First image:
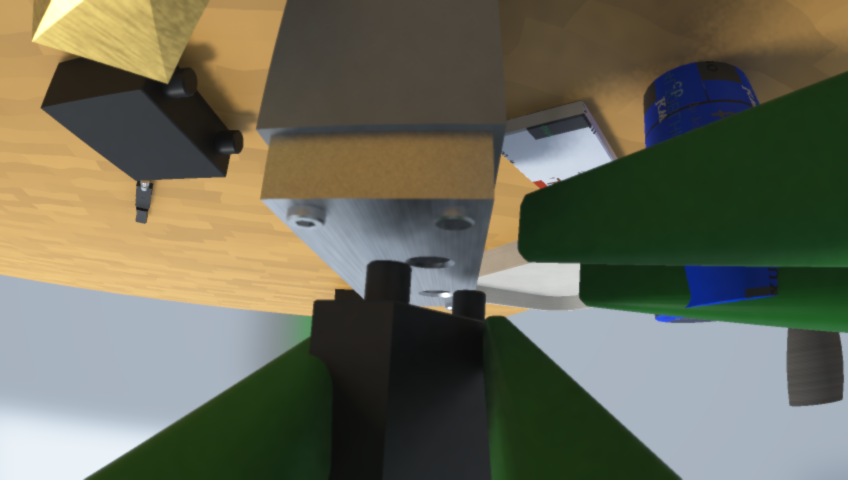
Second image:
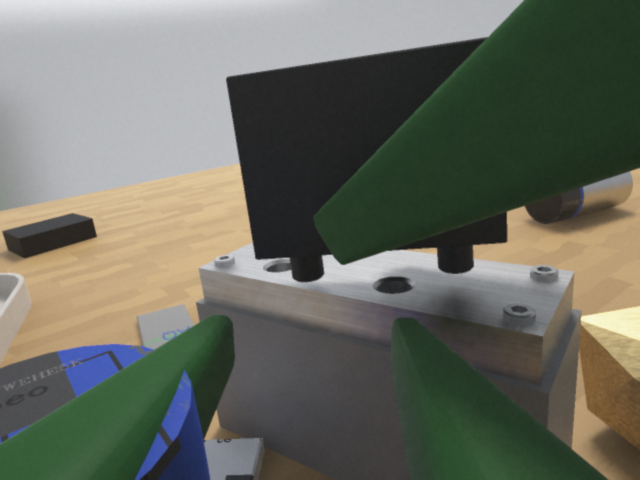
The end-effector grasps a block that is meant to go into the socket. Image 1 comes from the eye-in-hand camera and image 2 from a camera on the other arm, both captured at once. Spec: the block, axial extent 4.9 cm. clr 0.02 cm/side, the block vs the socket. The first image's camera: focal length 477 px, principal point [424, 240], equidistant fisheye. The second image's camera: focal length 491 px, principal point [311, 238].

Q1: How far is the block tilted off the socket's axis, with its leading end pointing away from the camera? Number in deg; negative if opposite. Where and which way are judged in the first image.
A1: -3
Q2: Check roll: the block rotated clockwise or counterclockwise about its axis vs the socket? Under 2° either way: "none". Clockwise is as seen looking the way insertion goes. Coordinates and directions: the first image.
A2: counterclockwise
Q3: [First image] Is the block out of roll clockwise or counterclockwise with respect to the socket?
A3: counterclockwise
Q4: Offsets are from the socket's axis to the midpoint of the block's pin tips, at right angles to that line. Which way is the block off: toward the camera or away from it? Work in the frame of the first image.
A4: Toward the camera, 15 mm.
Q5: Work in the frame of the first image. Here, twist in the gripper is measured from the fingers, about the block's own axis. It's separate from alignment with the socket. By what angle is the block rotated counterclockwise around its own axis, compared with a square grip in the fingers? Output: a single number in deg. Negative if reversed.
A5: 25
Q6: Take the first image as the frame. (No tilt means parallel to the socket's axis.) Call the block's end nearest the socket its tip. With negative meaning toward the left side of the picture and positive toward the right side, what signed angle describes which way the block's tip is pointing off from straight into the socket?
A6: +2°
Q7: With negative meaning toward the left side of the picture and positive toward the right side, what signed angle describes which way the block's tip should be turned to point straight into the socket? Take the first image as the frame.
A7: -2°
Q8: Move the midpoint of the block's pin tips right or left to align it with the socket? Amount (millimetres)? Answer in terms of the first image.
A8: 0 mm
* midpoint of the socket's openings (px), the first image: [433, 280]
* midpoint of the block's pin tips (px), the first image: [435, 279]
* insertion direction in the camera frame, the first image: [0.03, -0.96, 0.29]
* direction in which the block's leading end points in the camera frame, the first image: [0.06, -0.97, 0.24]
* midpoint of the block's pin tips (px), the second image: [380, 273]
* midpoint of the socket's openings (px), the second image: [332, 274]
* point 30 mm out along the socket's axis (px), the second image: [321, 159]
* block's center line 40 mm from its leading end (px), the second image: [363, 101]
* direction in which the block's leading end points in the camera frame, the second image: [0.13, 0.96, 0.25]
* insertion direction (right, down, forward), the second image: [0.10, 0.95, 0.31]
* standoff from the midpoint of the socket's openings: 3 mm
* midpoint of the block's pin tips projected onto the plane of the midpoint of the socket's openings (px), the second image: [380, 284]
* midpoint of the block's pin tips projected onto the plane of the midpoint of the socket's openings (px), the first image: [436, 266]
